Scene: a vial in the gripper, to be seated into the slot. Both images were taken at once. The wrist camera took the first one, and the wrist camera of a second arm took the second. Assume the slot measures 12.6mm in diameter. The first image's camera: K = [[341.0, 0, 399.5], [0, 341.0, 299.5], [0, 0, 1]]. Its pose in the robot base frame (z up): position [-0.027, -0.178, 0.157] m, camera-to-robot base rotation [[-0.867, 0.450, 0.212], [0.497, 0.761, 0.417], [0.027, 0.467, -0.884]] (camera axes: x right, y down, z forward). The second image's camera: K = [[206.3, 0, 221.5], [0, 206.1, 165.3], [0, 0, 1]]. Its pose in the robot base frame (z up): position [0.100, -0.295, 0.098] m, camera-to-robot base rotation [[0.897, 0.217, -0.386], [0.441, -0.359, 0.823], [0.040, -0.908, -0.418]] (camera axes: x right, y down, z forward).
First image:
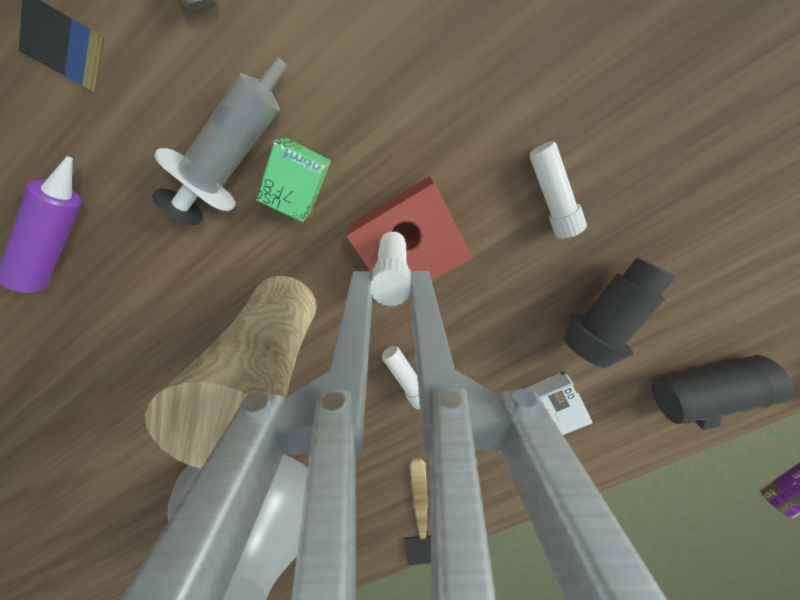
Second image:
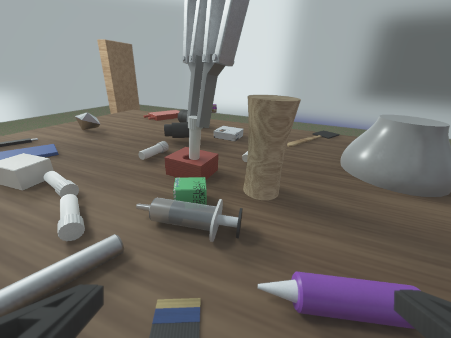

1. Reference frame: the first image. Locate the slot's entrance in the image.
(405, 237)
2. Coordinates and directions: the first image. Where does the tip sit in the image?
(392, 243)
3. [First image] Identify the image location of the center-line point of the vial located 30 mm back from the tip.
(391, 274)
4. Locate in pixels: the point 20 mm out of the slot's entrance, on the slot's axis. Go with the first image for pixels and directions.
(408, 253)
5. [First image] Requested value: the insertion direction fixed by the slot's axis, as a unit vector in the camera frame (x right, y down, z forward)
[-0.03, -0.47, 0.88]
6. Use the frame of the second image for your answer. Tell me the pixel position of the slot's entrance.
(189, 156)
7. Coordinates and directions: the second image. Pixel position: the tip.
(194, 158)
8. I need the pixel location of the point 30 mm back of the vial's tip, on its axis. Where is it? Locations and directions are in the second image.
(195, 128)
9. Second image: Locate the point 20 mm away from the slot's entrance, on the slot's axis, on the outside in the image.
(189, 137)
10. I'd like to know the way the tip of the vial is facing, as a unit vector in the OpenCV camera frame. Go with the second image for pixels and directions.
[-0.09, 0.91, 0.41]
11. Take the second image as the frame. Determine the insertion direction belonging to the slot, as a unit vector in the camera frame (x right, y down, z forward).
[-0.04, 0.91, 0.42]
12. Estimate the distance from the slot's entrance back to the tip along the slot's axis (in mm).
0.4 mm
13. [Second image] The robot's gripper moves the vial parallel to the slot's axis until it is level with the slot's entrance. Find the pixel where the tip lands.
(194, 158)
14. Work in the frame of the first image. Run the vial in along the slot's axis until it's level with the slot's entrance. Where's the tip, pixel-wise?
(392, 242)
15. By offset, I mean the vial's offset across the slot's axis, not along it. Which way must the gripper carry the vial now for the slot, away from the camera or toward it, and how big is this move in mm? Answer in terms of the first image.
Toward the camera, 1.9 mm.
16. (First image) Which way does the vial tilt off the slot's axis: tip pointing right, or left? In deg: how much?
Right, 2°
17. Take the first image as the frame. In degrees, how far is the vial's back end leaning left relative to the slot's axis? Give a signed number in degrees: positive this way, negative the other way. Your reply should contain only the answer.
2
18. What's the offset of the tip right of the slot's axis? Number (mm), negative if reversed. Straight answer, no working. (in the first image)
-5.7
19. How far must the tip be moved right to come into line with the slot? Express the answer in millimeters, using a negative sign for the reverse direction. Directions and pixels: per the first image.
5.7
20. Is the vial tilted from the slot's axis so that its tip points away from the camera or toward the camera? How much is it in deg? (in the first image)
Toward, 2°
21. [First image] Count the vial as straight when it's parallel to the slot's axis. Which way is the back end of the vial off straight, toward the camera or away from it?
Away from the camera, by 2°.
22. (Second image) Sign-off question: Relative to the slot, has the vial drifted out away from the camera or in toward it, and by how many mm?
In toward the camera, 3.9 mm
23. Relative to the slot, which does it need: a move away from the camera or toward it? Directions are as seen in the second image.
away
